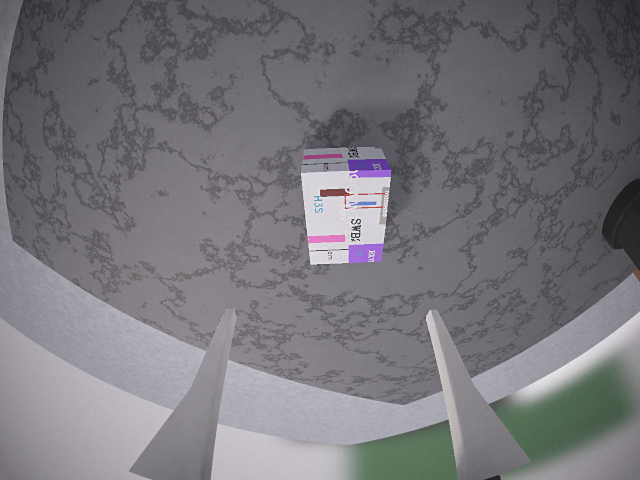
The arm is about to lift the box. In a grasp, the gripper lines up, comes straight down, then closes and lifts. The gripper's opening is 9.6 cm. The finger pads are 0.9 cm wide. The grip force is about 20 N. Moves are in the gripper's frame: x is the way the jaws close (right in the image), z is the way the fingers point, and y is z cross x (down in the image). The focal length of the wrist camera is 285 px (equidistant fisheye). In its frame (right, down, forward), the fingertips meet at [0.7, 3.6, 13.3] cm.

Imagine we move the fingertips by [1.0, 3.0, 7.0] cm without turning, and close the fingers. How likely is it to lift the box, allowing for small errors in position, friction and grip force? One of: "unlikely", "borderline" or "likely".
unlikely

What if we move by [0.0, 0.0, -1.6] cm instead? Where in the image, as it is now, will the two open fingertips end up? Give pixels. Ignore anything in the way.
[230, 339] and [435, 339]

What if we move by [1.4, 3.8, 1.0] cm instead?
[272, 334] and [425, 333]

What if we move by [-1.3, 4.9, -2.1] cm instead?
[226, 384] and [388, 387]

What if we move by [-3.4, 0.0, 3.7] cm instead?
[193, 257] and [355, 261]

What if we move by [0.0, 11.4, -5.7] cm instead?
[259, 456] and [388, 455]

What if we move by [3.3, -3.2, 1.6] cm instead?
[301, 243] and [494, 246]

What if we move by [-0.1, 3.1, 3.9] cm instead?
[253, 290] and [398, 292]
